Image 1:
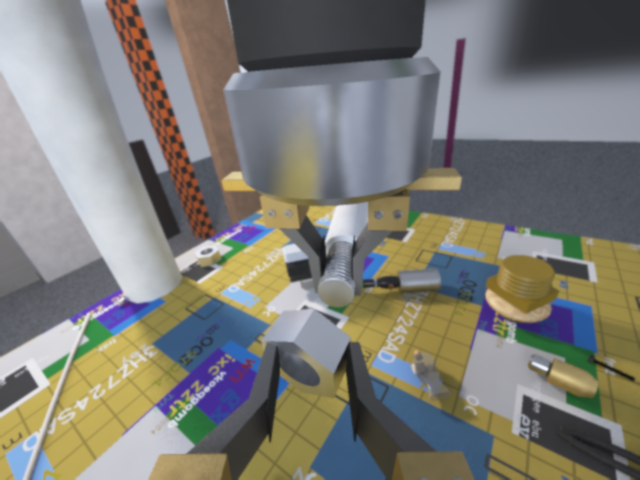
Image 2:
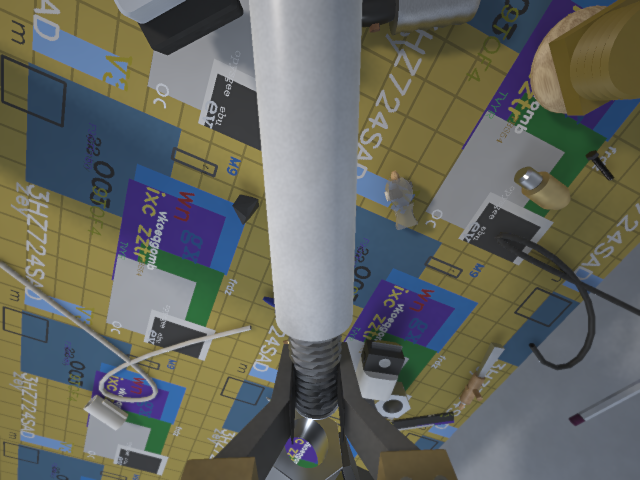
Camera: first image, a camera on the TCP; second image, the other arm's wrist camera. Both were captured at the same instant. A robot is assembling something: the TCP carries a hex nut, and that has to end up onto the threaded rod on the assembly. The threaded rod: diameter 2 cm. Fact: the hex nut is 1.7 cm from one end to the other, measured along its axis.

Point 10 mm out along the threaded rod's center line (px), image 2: (317, 416)

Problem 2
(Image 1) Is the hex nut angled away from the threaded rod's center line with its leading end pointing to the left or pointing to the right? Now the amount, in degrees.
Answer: 15° right
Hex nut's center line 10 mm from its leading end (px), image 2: (300, 452)
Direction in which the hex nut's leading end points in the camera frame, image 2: [0.28, -0.85, -0.44]
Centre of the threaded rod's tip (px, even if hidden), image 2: (316, 398)
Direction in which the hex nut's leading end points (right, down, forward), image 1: [0.45, -0.54, 0.71]
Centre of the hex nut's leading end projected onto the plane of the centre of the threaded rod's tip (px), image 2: (304, 395)
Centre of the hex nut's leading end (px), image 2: (306, 441)
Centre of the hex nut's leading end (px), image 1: (316, 336)
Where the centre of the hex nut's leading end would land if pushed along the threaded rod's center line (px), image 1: (326, 295)
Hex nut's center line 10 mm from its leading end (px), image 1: (305, 354)
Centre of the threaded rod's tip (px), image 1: (335, 293)

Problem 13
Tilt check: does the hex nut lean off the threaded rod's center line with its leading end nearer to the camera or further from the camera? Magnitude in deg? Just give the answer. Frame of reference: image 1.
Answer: 10° nearer

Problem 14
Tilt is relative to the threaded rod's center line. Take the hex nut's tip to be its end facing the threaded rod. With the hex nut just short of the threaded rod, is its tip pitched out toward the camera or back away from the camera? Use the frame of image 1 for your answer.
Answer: Out toward the camera

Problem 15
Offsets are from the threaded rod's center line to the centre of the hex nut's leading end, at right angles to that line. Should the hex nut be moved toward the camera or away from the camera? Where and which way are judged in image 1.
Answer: toward the camera

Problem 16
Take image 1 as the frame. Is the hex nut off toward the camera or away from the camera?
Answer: away from the camera
